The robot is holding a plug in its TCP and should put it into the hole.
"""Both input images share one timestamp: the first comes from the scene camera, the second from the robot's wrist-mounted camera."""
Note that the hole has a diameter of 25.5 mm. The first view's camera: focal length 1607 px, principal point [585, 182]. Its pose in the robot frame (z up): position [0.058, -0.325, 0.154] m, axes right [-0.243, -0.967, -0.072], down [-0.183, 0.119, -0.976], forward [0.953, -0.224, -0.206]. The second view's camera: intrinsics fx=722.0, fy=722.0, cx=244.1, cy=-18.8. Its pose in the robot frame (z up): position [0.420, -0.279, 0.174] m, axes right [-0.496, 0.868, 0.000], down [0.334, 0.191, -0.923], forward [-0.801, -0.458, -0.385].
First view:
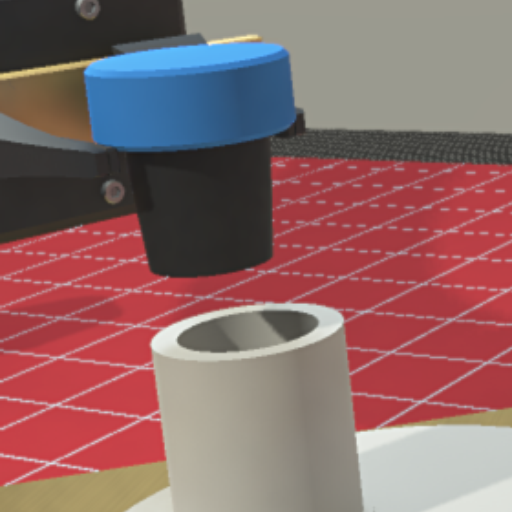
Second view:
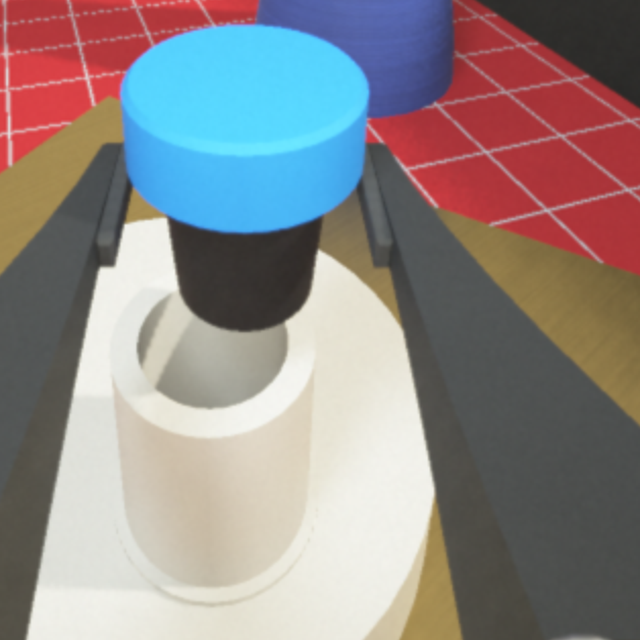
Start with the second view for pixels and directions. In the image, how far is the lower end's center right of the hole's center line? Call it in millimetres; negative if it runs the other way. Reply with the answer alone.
5.4
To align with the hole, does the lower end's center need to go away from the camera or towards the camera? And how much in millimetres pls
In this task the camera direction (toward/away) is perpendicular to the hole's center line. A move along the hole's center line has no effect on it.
Away, 0.6 mm
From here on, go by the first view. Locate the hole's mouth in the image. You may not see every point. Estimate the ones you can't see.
[248, 330]
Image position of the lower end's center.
[211, 261]
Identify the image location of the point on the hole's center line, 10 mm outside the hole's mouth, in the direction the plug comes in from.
[241, 277]
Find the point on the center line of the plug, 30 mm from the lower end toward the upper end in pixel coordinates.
[191, 94]
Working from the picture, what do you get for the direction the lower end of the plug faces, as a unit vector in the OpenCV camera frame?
[0.07, 0.98, 0.21]
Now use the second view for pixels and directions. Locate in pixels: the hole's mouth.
[213, 338]
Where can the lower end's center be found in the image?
[245, 276]
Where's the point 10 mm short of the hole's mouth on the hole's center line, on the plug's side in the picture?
[212, 293]
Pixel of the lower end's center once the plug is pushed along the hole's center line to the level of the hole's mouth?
[245, 340]
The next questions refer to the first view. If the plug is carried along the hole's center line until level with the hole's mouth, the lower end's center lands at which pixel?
[221, 337]
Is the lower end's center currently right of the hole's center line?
No
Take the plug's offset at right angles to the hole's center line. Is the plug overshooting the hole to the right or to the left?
left
